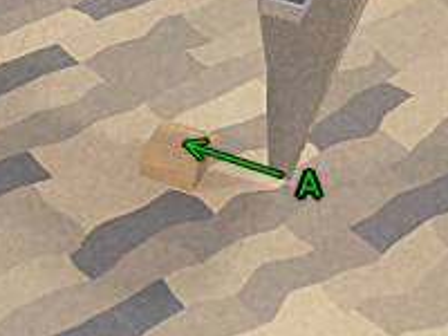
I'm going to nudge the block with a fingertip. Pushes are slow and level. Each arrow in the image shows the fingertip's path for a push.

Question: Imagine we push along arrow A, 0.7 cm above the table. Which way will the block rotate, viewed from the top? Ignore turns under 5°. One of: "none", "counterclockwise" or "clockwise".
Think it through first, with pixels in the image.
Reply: The push goes from (280, 174) to (186, 144).
In the image, it goes mostly left.
The center of mass is at (177, 155).
The push's line passes above the center of mass.
Pushing left, above the center of mass, turns it counterclockwise.
Answer: counterclockwise
